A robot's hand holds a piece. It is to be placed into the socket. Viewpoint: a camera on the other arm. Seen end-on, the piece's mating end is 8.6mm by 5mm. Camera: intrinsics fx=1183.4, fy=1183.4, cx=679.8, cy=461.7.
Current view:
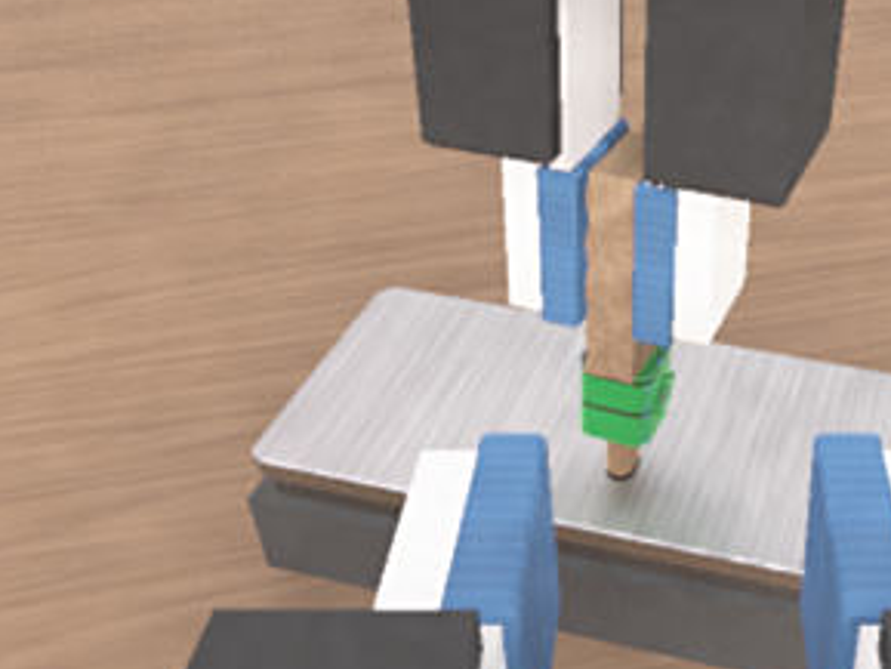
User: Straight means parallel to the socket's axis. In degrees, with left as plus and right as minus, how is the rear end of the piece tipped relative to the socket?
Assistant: -2°
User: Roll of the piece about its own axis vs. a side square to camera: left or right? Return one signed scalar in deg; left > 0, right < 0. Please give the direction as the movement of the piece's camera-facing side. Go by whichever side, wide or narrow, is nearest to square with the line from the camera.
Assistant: 19
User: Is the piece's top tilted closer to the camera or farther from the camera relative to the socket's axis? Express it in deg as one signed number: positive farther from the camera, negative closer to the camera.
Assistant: 4
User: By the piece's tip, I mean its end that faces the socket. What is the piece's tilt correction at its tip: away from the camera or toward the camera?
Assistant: The tip needs 4° away from the camera.
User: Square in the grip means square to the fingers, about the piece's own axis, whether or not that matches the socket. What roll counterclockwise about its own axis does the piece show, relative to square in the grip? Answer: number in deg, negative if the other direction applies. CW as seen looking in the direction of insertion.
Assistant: 0
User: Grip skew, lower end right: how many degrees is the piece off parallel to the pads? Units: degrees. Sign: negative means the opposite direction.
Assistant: -1
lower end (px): (622, 462)
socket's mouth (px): (623, 464)
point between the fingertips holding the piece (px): (629, 300)
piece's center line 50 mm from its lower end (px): (632, 220)
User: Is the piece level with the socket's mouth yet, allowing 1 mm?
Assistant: yes
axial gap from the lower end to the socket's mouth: 0 mm
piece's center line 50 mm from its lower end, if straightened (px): (618, 230)
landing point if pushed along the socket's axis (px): (622, 464)
